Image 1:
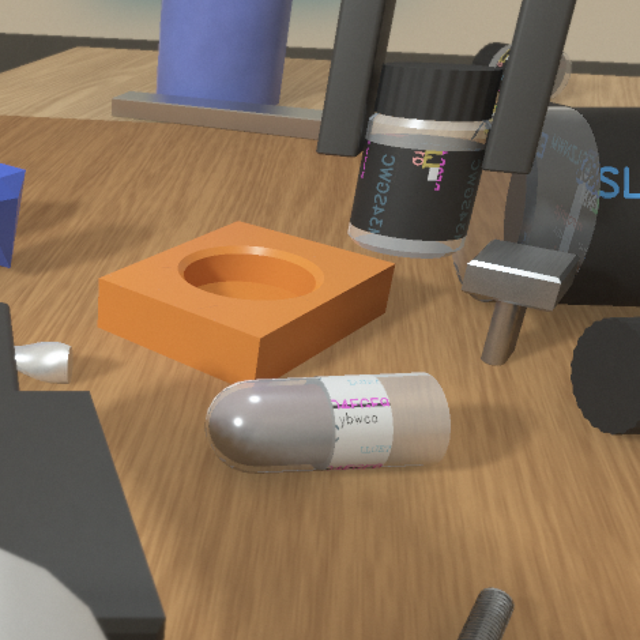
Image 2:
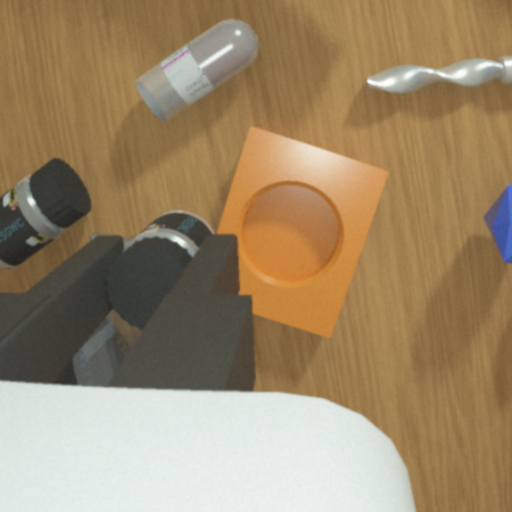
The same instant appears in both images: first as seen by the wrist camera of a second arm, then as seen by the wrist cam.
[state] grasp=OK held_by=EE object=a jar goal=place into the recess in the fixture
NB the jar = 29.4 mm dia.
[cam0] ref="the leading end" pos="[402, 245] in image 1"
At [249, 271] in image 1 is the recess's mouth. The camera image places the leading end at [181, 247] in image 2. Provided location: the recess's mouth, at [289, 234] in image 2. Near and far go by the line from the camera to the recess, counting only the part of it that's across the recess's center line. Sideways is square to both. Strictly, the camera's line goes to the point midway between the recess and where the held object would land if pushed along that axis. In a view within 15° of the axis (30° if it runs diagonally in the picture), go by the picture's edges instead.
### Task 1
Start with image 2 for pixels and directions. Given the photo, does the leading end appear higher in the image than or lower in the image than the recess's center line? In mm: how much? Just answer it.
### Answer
lower, 2.2 mm
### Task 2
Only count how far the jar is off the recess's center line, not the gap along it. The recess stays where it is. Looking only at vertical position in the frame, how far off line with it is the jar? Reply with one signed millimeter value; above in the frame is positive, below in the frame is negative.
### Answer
-2.2 mm
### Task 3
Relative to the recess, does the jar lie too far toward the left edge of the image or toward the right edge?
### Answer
It lies too far toward the left edge.
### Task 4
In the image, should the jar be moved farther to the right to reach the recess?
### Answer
Yes
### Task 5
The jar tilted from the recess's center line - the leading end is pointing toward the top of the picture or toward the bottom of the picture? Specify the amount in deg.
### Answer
up, 6°
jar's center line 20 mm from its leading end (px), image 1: [418, 173]
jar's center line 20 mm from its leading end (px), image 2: [169, 263]
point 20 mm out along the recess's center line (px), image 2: [286, 243]
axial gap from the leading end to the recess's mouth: 14.2 mm
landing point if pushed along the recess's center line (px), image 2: [189, 240]
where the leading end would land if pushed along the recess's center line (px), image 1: [393, 292]
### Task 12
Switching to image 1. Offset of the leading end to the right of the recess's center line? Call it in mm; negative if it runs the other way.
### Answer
40.3
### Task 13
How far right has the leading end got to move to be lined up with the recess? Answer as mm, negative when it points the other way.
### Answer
-40.3
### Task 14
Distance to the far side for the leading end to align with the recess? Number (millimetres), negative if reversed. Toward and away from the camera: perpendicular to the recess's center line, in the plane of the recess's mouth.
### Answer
4.0
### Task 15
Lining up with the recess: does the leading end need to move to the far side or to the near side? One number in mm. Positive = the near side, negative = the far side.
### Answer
-4.0
